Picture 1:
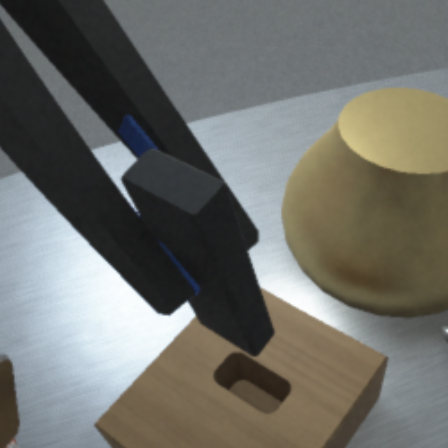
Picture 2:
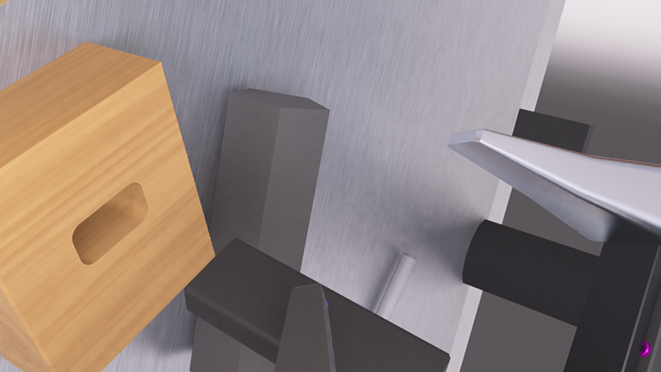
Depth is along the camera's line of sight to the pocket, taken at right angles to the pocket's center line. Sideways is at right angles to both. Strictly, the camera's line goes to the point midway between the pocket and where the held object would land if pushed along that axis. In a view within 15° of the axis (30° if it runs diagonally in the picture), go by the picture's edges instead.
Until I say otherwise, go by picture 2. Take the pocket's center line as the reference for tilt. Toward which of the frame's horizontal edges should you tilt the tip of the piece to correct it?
Toward the bottom edge

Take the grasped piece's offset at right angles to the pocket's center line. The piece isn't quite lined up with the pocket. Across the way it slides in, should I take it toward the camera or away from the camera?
toward

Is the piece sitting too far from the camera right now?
Yes

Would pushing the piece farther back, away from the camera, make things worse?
Yes

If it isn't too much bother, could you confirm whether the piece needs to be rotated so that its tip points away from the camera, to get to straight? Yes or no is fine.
Yes

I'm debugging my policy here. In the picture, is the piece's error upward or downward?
Downward

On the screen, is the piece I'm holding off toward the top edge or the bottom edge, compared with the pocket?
bottom

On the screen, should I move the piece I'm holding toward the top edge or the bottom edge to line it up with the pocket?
top
